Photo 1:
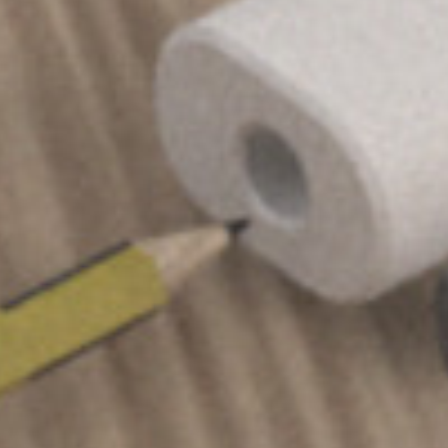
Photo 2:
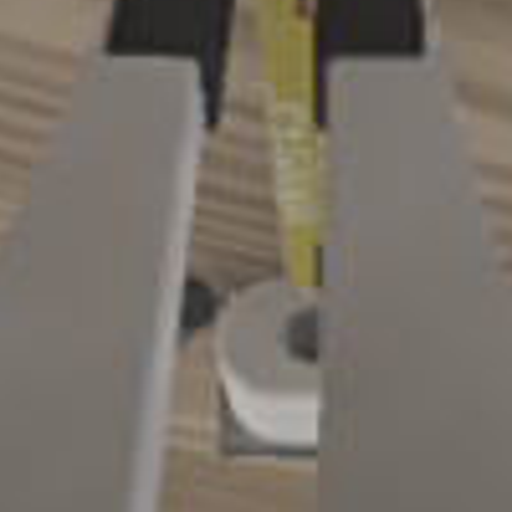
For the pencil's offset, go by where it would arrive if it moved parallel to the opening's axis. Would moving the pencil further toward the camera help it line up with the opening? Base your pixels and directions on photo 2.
Yes

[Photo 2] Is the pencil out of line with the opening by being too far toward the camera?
No
